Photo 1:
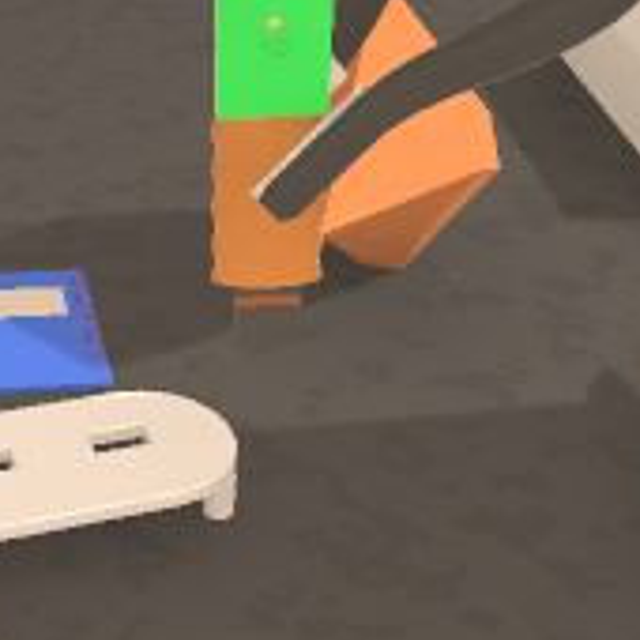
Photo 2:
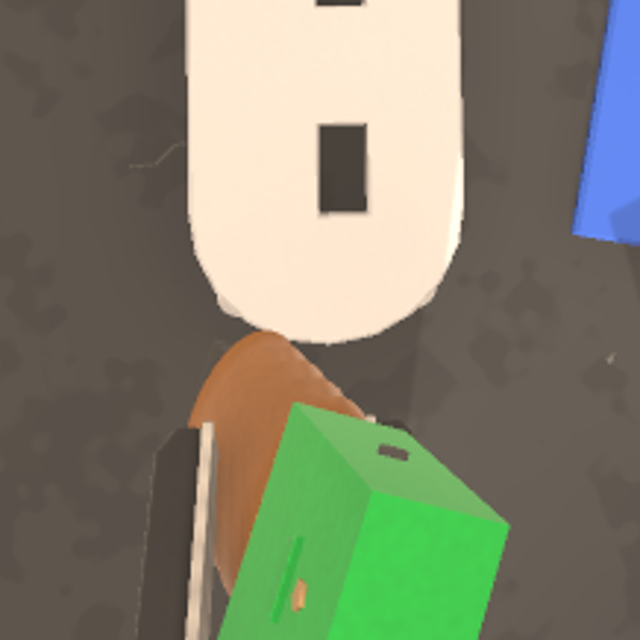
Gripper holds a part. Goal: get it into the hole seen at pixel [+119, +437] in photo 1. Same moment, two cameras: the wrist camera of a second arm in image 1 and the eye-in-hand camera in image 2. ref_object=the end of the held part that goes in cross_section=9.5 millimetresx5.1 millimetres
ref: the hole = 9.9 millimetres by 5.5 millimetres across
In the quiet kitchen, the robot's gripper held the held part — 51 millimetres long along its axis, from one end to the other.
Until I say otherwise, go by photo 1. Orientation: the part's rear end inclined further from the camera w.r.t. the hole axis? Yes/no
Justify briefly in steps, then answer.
Tip at (265, 339)
30 mm back along its center line: (269, 136)
If it were straight, that would be at (287, 147)
The difference has a component of 14.0 px further from the camera
At about 2.87 px/mm, that's 14.0 / 2.87 = 4.9 mm
Its rear end leans asin(4.9 / 30) = 9° that way, so its tip points nearer to the camera
Answer: Yes
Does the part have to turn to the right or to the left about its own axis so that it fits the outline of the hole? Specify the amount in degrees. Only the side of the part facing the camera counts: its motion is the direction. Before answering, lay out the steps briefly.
Across its tip, its midline runs from (235, 340) to (295, 338)
Matched to the hole, that would run from (237, 344) to (292, 335)
So it's rolled about 20° to the left
Answer: 20 degrees right
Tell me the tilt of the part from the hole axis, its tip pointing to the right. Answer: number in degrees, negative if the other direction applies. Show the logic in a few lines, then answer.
Tip at (265, 339)
30 mm back along its center line: (269, 136)
If it were straight, that would be at (287, 147)
The difference has a component of 17.7 px to the left
At about 7.28 px/mm, that's 17.7 / 7.28 = 2.4 mm
Its rear end leans asin(2.4 / 30) = 5° that way, so its tip points to the right
Answer: 5
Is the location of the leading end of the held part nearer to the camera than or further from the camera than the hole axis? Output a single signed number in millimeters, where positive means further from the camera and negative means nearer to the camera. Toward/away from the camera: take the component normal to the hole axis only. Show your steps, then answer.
Tip at (265, 339), hole at (119, 437)
Gap along the axis ≈ 23.0 mm
Pushed straight in, it lands at (250, 464)
Its miss has a component of 17.1 px nearer to the camera
Scale that way ≈ 3.5 px/mm
Offset = 17.1 / 3.5 = 4.9 mm
Answer: -4.9
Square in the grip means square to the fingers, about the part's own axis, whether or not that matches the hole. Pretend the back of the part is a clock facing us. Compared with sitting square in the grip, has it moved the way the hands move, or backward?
It has moved the way the hands move, 20°.
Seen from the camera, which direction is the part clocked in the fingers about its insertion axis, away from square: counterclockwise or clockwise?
clockwise
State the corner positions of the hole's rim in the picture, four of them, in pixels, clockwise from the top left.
(85, 433), (141, 423), (153, 441), (96, 452)
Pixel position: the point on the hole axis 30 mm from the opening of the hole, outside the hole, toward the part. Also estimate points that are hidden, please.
(126, 273)
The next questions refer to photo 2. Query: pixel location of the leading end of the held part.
(221, 397)
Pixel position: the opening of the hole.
(343, 169)
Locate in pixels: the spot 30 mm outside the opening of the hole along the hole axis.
(375, 205)
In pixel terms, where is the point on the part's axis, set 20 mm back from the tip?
(269, 467)
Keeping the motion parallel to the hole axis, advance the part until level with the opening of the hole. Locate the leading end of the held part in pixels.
(222, 337)
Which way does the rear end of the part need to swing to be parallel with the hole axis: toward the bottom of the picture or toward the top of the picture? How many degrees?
1 degree down
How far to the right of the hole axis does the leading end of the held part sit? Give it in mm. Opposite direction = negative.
-13.2
